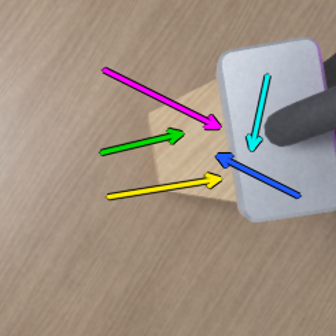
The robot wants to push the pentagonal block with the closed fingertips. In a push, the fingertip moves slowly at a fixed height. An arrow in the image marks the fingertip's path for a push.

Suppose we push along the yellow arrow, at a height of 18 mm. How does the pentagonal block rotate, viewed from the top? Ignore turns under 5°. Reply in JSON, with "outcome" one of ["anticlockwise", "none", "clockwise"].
{"outcome": "anticlockwise"}
